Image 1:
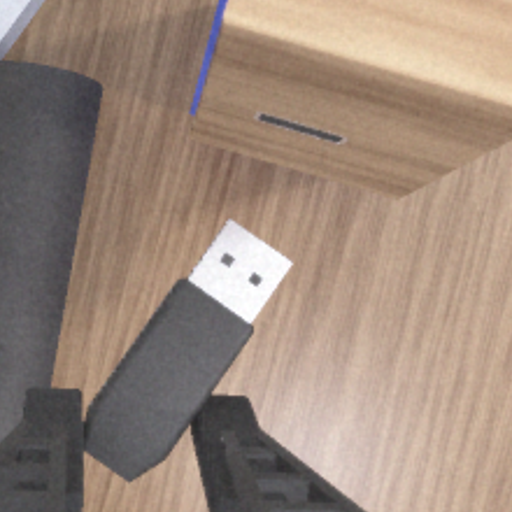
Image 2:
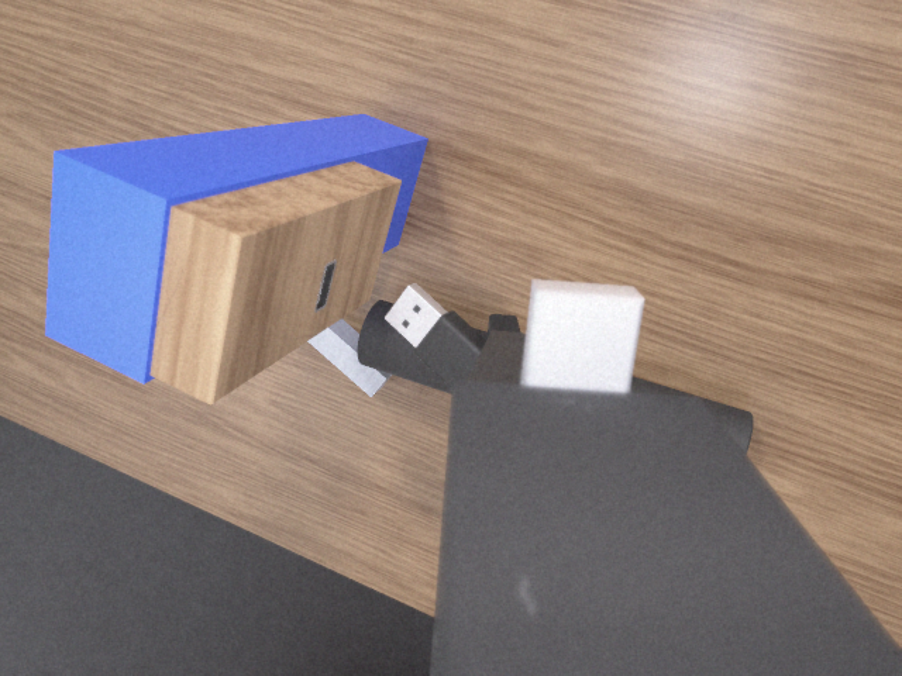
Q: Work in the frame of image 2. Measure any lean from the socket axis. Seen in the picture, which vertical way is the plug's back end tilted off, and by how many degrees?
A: Down, 18.9°
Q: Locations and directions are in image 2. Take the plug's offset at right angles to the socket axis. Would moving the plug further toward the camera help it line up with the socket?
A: Yes
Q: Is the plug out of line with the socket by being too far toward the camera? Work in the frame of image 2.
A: No
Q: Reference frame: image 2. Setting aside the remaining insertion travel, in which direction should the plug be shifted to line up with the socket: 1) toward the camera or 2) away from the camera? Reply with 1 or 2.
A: 1
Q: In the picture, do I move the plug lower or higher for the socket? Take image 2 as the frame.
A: Move it lower in the picture.
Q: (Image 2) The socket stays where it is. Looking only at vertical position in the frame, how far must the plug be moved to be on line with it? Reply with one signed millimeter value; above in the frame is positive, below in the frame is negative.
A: -4.4 mm
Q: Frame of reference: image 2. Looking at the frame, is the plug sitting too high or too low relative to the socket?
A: Too high
